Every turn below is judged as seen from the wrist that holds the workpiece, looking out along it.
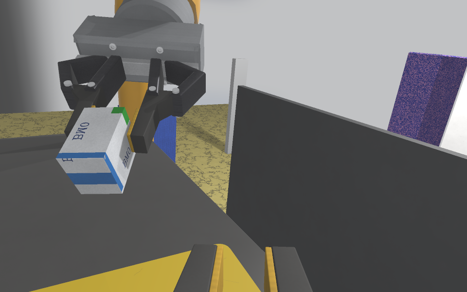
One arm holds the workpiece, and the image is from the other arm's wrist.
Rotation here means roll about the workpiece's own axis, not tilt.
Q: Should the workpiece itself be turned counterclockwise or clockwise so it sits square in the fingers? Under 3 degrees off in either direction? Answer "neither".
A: Counterclockwise
